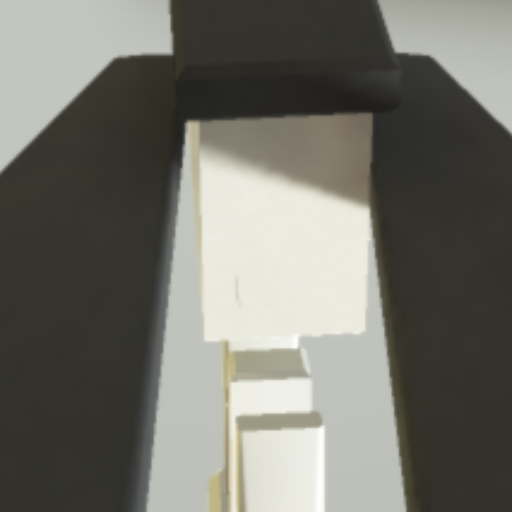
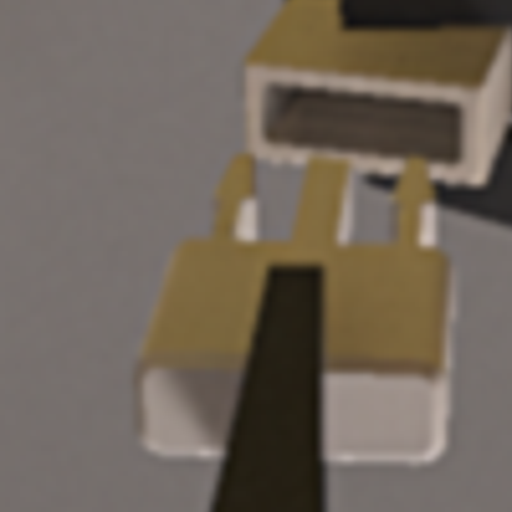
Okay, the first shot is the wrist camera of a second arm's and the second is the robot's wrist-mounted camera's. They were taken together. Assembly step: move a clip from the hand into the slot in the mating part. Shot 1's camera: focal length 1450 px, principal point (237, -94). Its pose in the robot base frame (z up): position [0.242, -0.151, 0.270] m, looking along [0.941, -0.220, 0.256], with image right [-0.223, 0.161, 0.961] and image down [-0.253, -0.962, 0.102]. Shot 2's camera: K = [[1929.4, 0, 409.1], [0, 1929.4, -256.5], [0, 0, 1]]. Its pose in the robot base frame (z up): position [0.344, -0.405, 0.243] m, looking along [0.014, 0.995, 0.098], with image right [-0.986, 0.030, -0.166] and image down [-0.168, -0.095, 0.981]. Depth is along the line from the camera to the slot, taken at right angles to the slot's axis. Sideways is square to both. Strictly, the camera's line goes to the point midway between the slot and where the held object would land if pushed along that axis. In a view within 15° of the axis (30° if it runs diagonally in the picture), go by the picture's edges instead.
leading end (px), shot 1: (268, 360)
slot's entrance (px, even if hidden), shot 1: (268, 226)
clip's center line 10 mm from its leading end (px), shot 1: (269, 463)
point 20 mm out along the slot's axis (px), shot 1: (268, 414)
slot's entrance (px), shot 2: (361, 123)
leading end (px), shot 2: (330, 185)
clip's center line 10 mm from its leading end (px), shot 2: (321, 235)
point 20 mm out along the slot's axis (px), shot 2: (311, 216)
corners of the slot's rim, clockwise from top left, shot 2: (261, 81), (464, 103), (463, 167), (262, 143)
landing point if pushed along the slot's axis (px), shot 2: (363, 124)
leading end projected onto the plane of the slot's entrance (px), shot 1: (268, 228)
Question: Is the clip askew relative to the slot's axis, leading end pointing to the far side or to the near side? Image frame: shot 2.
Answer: far side
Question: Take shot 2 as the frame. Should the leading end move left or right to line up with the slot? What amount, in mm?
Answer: 0 mm
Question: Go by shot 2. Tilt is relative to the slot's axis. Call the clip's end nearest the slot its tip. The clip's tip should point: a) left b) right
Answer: b
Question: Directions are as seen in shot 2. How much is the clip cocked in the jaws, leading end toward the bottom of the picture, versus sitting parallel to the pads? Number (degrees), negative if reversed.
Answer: 1
